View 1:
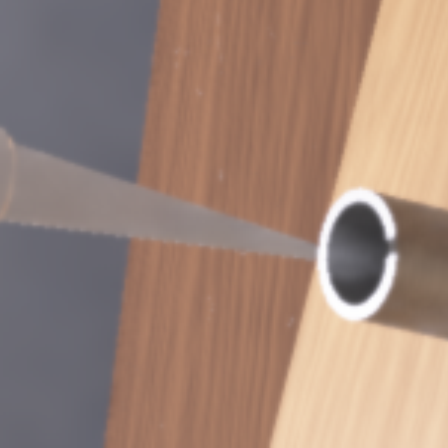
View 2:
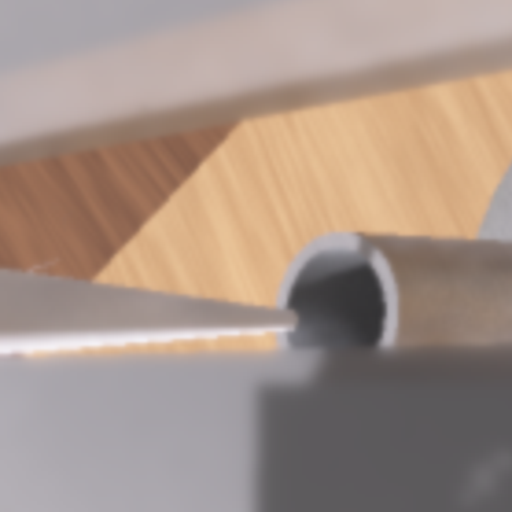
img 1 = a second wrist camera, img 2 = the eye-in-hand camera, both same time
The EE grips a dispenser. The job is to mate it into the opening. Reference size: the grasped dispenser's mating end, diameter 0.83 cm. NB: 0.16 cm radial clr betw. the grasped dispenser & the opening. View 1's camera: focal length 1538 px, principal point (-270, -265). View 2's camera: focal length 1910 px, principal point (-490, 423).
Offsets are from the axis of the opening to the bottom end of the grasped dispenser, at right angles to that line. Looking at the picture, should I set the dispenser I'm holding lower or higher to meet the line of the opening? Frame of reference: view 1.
higher

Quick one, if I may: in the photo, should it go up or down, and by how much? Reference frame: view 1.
Up, 0.9 mm

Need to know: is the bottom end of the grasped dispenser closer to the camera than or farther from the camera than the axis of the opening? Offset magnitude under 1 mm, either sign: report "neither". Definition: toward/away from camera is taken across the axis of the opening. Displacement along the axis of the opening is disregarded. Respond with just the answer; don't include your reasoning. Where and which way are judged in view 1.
neither

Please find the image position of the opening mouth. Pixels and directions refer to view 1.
(356, 253)

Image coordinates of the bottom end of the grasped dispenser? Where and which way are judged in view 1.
(314, 252)

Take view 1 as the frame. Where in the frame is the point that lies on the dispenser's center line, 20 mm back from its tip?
(150, 214)

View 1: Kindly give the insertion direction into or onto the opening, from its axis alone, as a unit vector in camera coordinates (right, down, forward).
[0.95, 0.26, 0.16]

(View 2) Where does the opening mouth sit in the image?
(333, 315)

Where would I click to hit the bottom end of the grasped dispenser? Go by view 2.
(290, 320)

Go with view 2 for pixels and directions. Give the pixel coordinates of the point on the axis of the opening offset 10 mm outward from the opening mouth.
(236, 312)

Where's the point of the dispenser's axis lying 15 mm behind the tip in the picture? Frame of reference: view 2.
(139, 315)

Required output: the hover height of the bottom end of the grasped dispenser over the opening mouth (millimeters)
5.2

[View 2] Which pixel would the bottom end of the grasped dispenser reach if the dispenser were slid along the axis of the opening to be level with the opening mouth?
(340, 321)

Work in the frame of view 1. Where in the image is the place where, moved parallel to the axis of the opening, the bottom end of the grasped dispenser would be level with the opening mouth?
(355, 261)

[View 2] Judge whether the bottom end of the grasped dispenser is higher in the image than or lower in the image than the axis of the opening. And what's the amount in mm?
0.5 mm lower

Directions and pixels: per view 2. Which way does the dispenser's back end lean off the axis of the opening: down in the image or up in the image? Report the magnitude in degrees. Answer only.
0.2° down

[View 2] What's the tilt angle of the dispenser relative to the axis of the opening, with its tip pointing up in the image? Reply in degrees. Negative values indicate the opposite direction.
0.2
